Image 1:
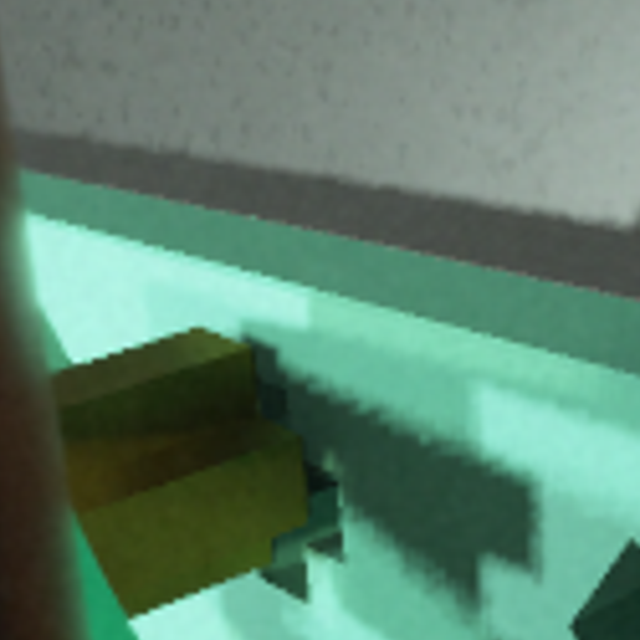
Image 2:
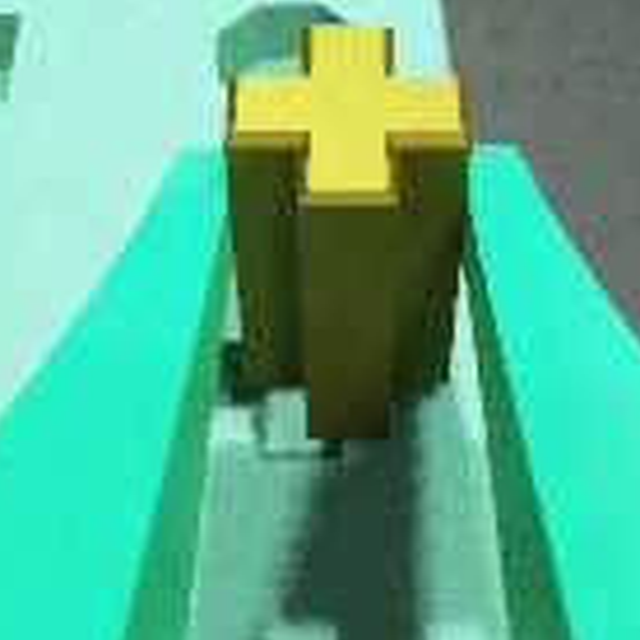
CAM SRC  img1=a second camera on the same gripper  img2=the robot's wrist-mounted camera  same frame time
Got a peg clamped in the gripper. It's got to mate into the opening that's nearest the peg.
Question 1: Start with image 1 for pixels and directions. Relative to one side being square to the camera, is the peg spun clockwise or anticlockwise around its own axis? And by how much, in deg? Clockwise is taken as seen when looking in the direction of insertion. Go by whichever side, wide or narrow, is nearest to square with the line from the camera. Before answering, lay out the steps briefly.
Across its tip, its midline runs from (234, 343) to (255, 535)
Square to the camera, that would run from (210, 343) to (280, 540)
So it's rolled about 27° clockwise
So: Clockwise, 27°

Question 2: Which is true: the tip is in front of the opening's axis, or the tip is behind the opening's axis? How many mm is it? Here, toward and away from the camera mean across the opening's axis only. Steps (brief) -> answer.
Image 1: tip at (245, 441), opening at (271, 488)
Image 2: tip at (347, 359), opening at (298, 372)
Let g be the gap along the axis, d the offset away from image 1's camera, and s the offset downward in image 1
s ≈ -4.1 mm
In image 1 it looks 0.6 mm out along the axis: 0.88 g + 0.48 d + 0.01 s = 0.6
In image 2 it looks 1.0 mm out along the axis: 0.54 g + 0.76 d - 0.34 s = 1.0
Solving: g = 1.7 mm, d = -1.7 mm
So: In front, 1.7 mm
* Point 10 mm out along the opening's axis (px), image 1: (161, 530)
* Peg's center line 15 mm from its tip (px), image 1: (73, 503)
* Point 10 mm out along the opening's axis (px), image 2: (295, 308)
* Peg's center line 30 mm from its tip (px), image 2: (347, 132)
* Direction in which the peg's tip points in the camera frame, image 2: [0.00, 0.76, 0.65]
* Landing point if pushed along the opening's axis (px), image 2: (347, 369)
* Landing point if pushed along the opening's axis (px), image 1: (264, 435)
